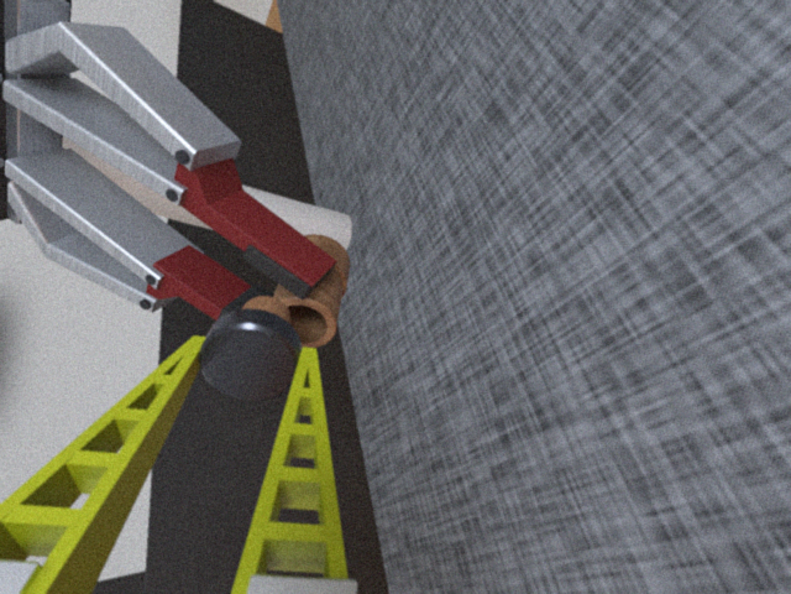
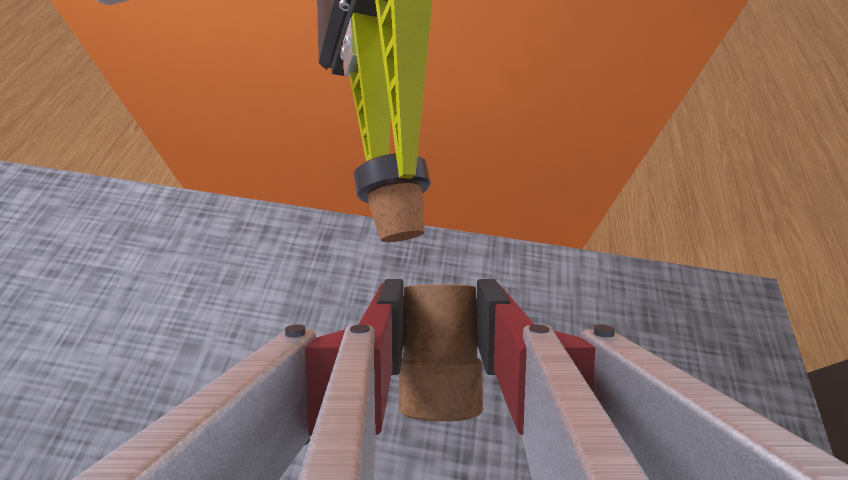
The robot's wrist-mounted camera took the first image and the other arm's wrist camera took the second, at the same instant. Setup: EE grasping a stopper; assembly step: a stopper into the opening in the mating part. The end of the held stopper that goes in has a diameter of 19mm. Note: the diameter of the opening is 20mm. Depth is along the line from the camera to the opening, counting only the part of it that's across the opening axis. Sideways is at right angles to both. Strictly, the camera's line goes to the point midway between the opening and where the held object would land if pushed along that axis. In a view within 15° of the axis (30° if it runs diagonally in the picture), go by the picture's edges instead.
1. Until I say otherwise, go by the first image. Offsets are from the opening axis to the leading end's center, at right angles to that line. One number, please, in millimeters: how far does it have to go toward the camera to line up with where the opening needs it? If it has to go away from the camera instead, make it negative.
-15.1 mm
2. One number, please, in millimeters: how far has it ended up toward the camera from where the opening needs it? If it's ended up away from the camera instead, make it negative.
+15.1 mm
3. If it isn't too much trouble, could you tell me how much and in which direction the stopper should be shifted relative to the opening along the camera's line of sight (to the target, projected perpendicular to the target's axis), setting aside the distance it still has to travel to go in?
15.1 mm away from the camera
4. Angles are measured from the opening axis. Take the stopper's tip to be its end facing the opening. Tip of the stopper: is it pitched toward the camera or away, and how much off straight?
Away, 11°
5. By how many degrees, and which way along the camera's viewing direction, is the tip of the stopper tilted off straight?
11° away from the camera
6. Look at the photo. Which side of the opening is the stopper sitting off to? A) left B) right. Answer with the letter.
A
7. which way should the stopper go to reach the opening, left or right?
right
